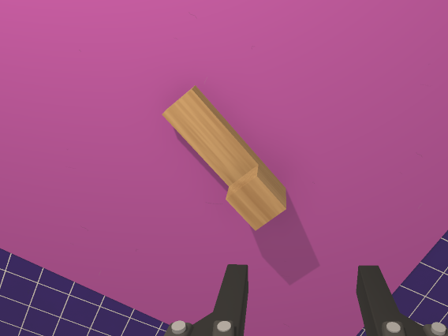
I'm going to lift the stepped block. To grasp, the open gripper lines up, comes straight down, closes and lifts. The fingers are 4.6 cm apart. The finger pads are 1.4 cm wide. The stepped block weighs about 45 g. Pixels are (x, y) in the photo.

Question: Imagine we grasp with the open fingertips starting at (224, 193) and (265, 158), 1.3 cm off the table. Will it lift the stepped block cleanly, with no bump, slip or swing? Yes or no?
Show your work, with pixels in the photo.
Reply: Way in: clear.
The fingers overlap it by 2.4 cm from their tips.
Width at the pads: 3.1 cm
Once gripped, the pads press on it head-on.
Weight: about 45 g
Center of mass: (237, 167), 1.0 cm horizontally from the middle of where it's gripped
The pads can hold that.
Answer: Yes
